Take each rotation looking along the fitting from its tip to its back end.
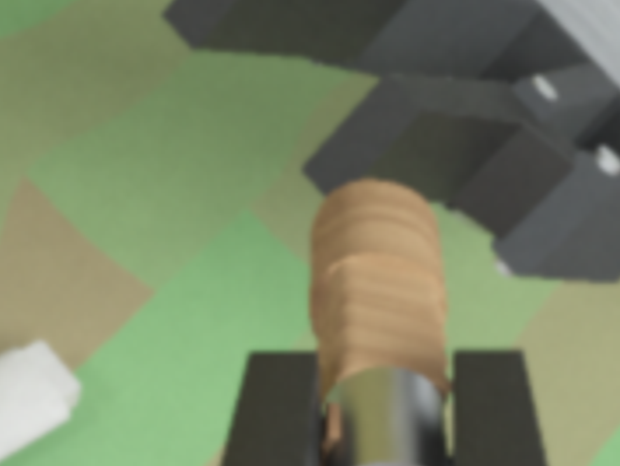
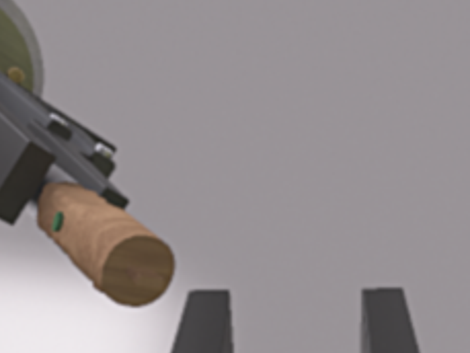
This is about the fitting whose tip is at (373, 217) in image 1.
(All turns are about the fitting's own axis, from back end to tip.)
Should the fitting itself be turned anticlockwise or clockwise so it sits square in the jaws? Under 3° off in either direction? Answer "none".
Clockwise
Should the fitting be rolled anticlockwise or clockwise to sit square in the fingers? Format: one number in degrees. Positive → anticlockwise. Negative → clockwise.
-17
